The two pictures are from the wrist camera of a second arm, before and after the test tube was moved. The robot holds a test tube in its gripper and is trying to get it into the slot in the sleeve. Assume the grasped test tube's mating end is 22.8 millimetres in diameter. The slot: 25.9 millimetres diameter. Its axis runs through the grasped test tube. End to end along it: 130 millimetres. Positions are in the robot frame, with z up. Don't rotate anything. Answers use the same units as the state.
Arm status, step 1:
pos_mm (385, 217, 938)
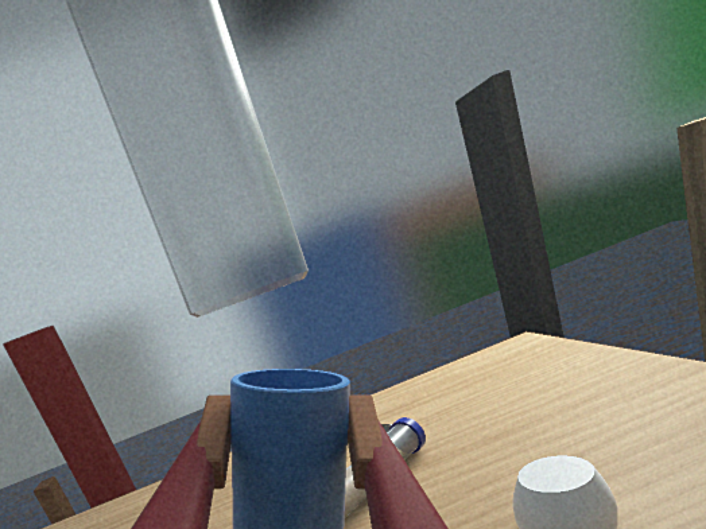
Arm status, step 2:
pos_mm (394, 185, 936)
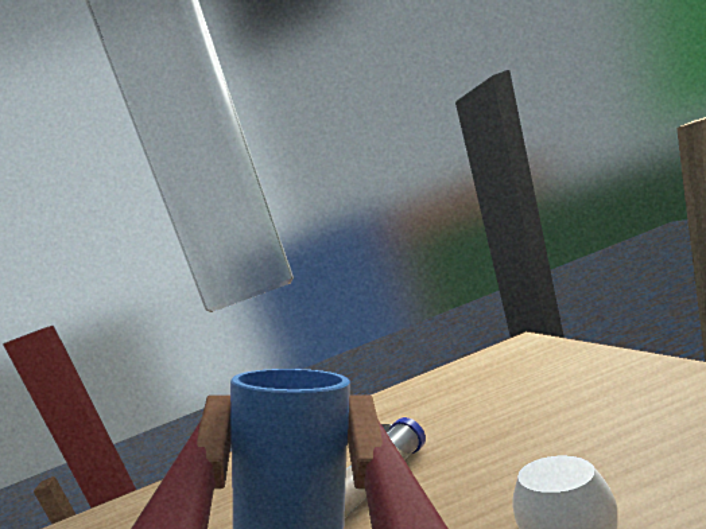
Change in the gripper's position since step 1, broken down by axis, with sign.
(9, -32, -2)
